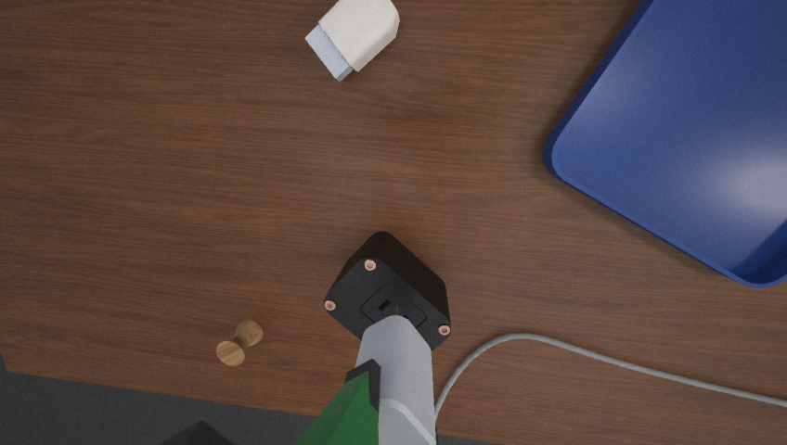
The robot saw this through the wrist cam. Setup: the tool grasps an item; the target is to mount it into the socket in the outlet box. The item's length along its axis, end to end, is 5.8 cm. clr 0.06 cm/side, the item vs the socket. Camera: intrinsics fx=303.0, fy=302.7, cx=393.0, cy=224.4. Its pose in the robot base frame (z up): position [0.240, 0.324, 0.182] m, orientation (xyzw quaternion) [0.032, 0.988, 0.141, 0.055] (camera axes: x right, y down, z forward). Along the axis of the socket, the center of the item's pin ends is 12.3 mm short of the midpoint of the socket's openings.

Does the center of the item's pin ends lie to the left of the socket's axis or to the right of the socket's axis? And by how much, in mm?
3.5 mm right
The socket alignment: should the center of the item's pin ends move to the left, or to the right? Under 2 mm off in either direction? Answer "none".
Left
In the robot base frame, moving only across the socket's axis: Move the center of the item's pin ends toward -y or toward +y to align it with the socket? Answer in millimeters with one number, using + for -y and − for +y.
-4.8
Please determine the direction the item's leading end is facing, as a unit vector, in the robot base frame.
[0.02, -0.06, -1.00]
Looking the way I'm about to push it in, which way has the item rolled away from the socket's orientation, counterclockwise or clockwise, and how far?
Clockwise, 13°.
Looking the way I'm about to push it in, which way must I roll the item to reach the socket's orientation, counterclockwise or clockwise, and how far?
Counterclockwise, 13°.
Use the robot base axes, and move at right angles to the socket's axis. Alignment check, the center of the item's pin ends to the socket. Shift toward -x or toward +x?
+x
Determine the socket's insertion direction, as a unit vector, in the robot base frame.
[0.00, 0.00, -1.00]
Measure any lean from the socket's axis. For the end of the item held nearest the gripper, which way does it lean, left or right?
right
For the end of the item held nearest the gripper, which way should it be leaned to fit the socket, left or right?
left
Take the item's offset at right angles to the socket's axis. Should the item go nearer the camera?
No
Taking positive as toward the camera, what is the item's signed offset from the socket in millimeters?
+5.7 mm
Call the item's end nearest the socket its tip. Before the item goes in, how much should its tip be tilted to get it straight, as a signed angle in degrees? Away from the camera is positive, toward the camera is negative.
+3°
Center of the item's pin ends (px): [399, 318]
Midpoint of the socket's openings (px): [393, 313]
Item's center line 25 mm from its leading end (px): [395, 357]
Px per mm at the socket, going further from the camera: 1.7
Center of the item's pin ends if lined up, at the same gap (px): [390, 327]
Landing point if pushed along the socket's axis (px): [401, 304]
